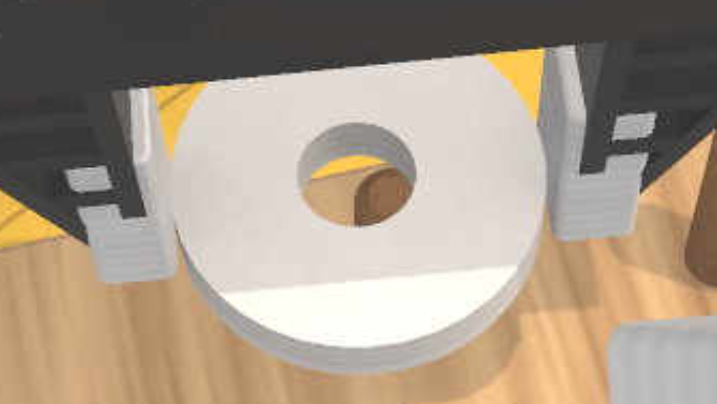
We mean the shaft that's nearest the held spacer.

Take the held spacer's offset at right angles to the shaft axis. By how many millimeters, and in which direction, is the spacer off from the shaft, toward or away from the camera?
2.0 mm toward the camera
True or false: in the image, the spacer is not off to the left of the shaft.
False
